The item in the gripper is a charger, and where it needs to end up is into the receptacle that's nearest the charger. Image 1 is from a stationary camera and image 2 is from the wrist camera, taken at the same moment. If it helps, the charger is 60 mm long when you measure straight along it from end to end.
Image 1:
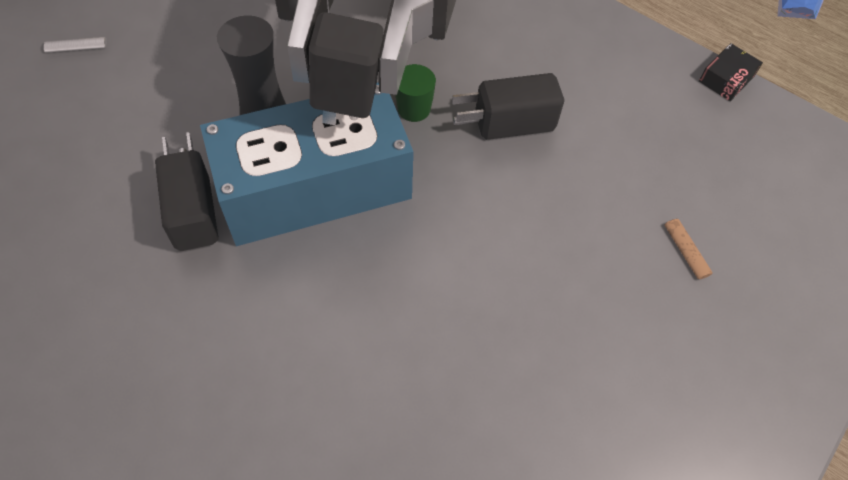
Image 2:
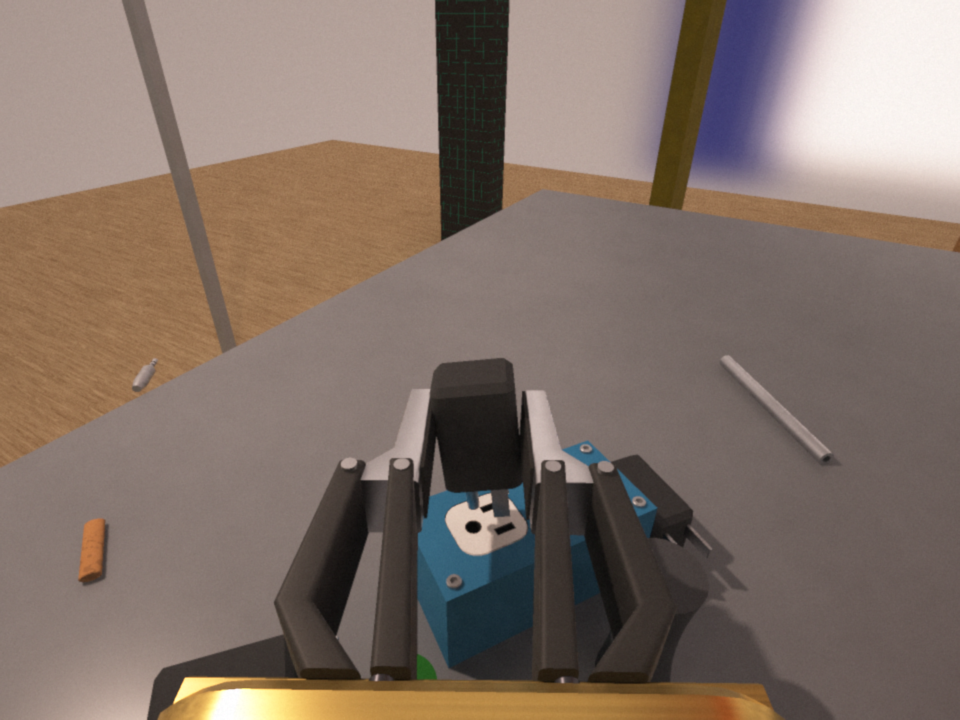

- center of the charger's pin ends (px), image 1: (342, 114)
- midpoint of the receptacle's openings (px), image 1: (344, 130)
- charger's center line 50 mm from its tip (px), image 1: (346, 49)
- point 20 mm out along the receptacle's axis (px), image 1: (341, 104)
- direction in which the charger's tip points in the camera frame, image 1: [-0.13, 0.40, 0.91]
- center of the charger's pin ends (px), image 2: (488, 505)
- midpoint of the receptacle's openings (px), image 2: (486, 521)
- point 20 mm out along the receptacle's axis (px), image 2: (487, 486)
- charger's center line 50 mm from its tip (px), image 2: (474, 397)
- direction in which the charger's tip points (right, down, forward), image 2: [0.10, 0.89, 0.45]
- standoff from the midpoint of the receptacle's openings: 10.8 mm
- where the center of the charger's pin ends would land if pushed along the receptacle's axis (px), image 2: (488, 524)
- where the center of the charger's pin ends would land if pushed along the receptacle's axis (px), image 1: (343, 128)
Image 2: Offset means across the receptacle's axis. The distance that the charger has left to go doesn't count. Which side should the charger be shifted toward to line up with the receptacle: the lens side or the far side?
the far side
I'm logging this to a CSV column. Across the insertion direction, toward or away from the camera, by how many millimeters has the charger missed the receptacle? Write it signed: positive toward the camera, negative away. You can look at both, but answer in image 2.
1.2
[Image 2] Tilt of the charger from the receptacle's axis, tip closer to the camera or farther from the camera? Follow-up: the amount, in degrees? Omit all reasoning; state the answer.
closer, 5°
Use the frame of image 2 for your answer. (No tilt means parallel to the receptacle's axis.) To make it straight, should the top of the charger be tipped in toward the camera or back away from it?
It should be tipped 5 degrees in toward the camera.
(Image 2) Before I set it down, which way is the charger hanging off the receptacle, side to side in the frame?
Right
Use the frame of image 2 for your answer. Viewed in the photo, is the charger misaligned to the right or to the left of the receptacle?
Right
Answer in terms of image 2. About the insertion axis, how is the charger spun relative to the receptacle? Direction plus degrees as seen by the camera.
CW 27°
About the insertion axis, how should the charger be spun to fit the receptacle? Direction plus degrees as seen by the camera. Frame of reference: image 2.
CCW 27°
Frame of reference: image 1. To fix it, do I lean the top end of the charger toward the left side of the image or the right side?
Left side
